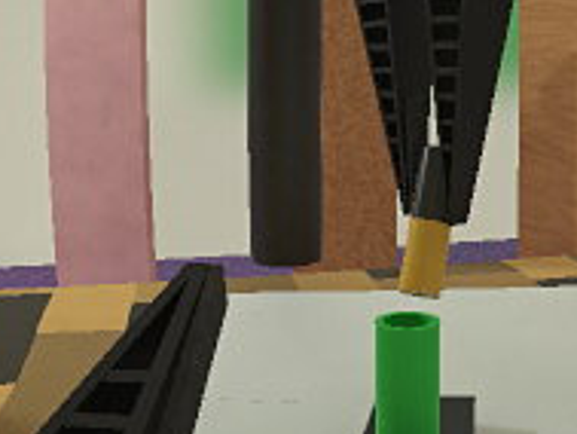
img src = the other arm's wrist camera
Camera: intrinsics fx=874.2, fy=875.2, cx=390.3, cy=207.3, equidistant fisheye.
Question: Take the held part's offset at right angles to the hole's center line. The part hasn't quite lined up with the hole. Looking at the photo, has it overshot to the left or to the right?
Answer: It has overshot to the right.
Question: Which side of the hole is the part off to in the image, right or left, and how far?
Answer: Right, 4 mm
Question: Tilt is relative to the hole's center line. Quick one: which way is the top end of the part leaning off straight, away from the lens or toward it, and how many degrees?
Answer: Away from the lens, 19.0°
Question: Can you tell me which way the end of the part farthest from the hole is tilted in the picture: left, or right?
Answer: Right
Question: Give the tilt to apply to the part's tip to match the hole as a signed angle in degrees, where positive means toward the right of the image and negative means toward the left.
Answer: +9.5°
